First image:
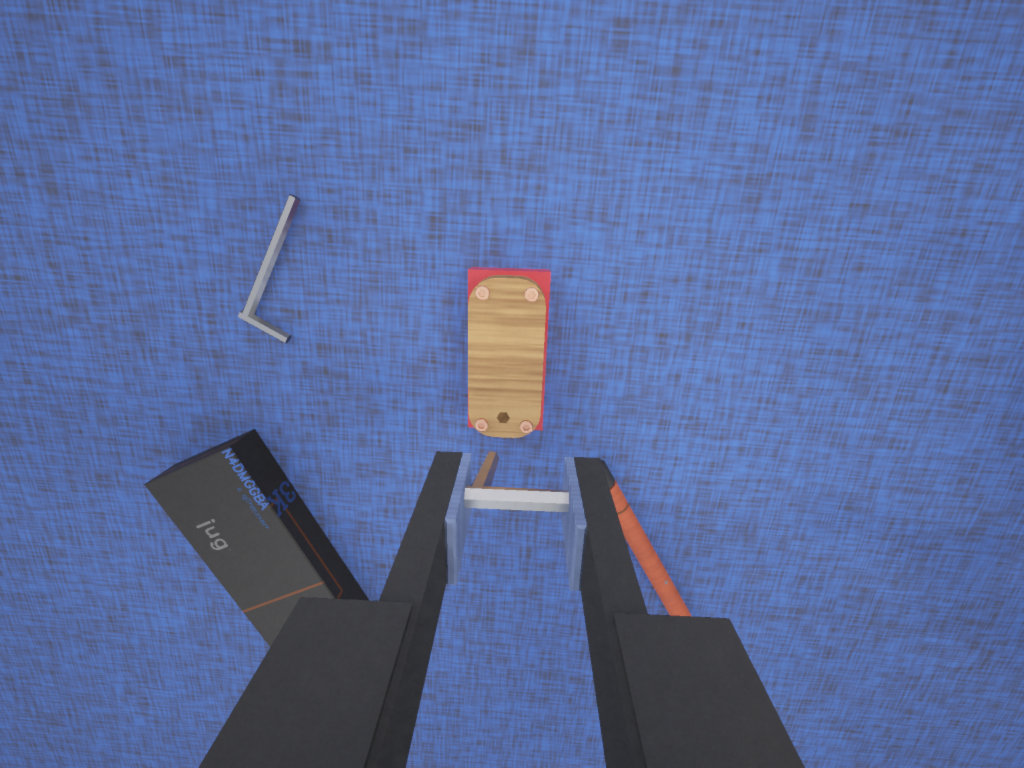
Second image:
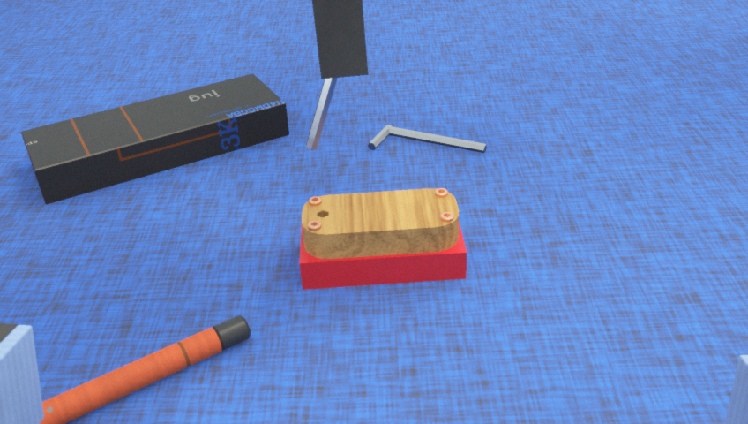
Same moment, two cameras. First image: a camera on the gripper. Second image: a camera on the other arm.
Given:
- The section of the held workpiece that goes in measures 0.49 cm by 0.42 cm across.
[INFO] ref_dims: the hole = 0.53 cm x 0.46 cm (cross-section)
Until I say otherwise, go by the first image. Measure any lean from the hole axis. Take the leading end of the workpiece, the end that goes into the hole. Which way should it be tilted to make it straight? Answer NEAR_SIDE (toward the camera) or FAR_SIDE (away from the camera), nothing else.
NEAR_SIDE

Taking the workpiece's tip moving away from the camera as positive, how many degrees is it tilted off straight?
19°

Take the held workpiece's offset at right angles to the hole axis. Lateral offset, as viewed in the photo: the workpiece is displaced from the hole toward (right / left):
Left

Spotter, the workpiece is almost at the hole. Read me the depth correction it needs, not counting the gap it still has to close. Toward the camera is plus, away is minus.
+2.2 mm

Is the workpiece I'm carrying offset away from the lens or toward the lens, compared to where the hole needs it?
It's offset away from the lens.

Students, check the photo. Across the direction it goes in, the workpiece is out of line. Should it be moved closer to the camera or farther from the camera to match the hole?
Closer
